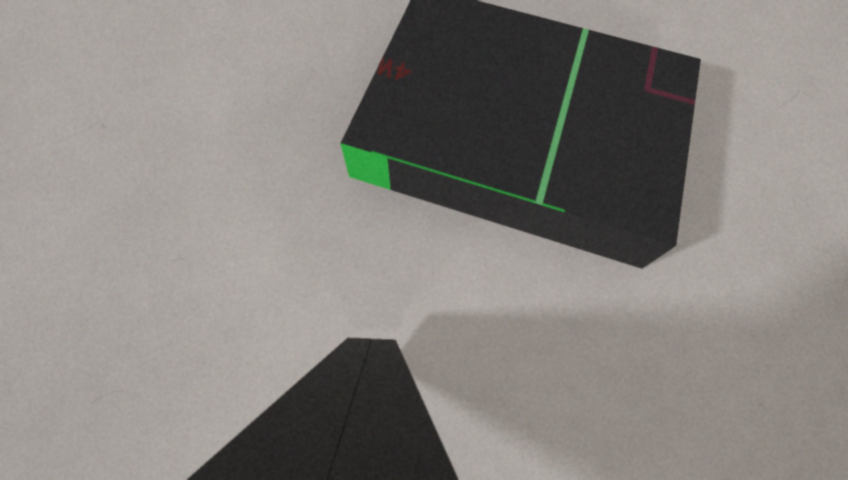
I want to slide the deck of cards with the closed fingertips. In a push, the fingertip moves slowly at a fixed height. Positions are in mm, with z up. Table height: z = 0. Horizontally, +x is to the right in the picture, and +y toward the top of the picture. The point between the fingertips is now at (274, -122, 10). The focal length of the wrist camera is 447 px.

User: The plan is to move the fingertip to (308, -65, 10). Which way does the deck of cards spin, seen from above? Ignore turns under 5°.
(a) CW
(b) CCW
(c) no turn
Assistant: c
